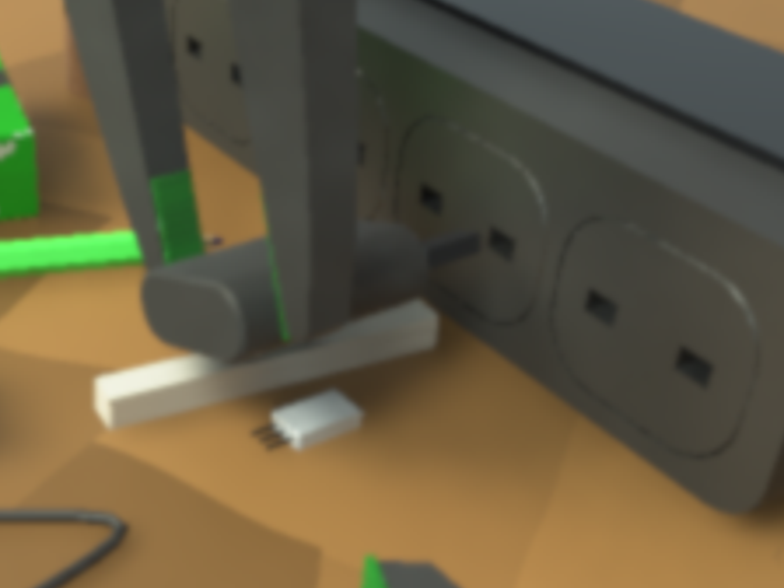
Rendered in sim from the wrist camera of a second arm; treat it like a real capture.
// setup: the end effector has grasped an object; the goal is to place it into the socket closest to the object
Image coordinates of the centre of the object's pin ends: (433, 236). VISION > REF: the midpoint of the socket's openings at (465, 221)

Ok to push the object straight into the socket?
Not yet. Tilt the object's tail end 2 degrees farther from the camera, pivoting on its tip. Twist it 21 degrees clockwise, as seen from its tail end. Shift the object 1.2 mm up in the image and 0.8 mm closer to the camera. Then guide it straight in.
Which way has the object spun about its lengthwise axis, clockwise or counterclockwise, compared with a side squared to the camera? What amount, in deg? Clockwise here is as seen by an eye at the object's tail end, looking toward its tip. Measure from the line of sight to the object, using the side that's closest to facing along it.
clockwise, 16 degrees
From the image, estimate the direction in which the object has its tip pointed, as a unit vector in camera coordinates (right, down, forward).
[0.87, -0.31, 0.39]
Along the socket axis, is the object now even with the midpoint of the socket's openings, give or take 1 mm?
no
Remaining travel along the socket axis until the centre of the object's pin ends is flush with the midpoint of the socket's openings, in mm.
7.7 mm
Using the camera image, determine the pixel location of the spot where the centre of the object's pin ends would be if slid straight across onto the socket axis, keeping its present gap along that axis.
(434, 230)
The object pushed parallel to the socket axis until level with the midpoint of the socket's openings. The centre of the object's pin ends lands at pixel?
(464, 227)
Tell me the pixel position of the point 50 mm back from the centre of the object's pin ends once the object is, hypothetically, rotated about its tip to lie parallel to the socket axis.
(221, 300)
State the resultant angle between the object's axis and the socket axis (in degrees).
3 degrees
